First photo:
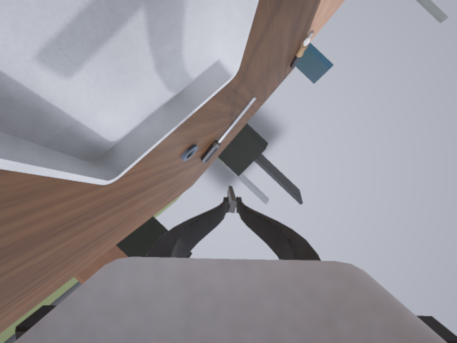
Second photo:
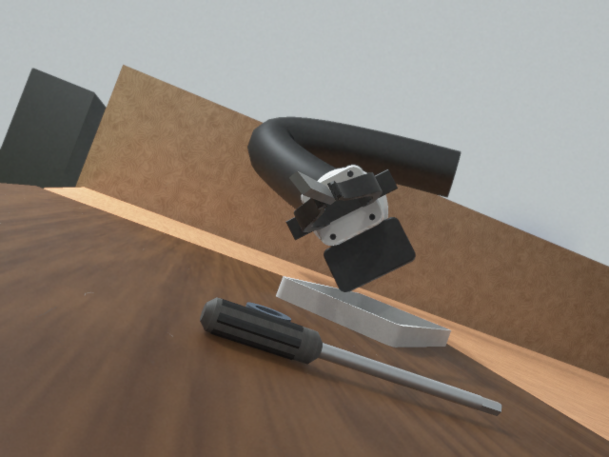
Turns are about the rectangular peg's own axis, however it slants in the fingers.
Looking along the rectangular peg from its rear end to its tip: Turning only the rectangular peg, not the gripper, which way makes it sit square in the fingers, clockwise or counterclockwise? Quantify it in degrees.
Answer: counterclockwise, 12°
